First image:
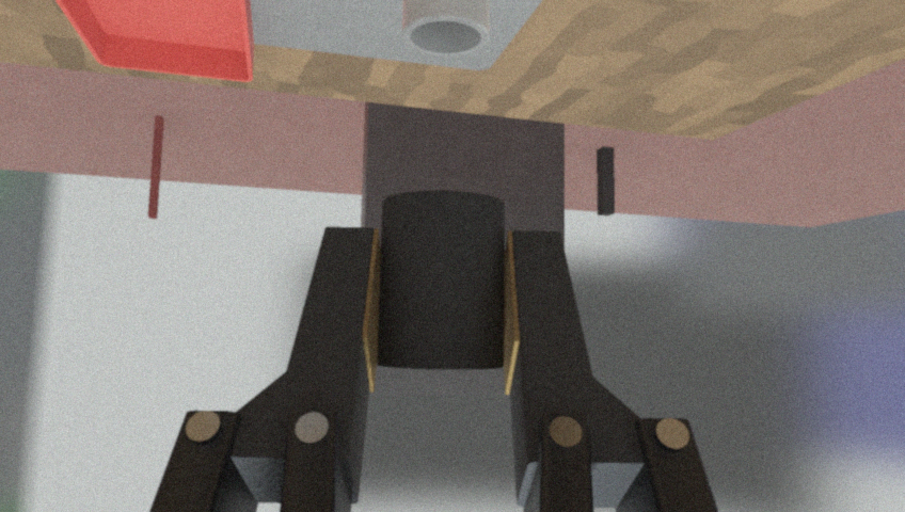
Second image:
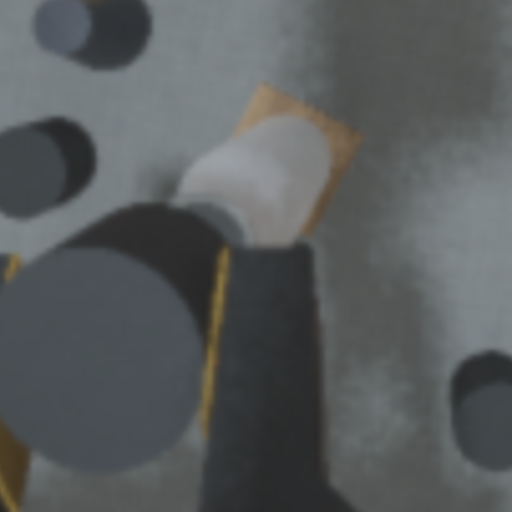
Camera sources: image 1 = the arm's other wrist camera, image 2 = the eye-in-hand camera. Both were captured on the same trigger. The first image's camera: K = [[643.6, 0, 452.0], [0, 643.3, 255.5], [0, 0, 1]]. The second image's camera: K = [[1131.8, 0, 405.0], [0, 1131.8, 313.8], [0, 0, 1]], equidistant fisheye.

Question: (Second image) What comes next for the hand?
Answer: It's lined up and straight, so push it straight on.
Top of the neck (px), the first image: (445, 38)
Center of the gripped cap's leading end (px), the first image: (443, 203)
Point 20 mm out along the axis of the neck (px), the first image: (443, 135)
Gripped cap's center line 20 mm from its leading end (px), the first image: (441, 306)
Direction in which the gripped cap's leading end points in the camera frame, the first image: [0.02, -0.99, 0.11]
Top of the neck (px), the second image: (202, 247)
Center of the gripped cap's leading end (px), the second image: (154, 294)
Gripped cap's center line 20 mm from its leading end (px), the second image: (116, 335)
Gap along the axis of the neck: 33.6 mm
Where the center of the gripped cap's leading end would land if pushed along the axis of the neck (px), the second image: (200, 246)
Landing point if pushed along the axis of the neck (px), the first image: (447, 38)
